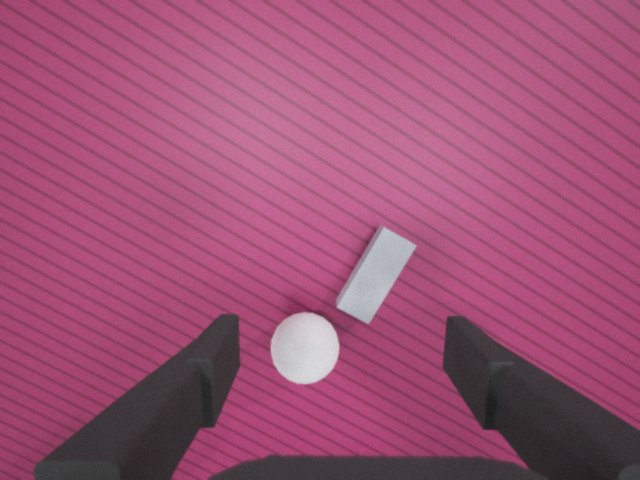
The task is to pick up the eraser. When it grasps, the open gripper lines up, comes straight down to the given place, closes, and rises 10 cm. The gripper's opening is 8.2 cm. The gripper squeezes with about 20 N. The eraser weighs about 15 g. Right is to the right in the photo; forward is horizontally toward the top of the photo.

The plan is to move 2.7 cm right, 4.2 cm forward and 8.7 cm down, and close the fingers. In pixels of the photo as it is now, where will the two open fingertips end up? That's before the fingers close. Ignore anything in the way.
[311, 213] and [440, 214]

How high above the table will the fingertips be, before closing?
0.5 cm

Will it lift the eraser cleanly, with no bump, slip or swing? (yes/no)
no

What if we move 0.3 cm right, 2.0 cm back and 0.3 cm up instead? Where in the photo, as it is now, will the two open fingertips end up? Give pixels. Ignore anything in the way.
[247, 390] and [451, 391]

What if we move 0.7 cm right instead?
[256, 340] and [460, 342]

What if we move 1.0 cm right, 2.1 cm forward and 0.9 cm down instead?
[267, 283] and [464, 285]

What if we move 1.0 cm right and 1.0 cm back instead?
[266, 364] and [467, 366]
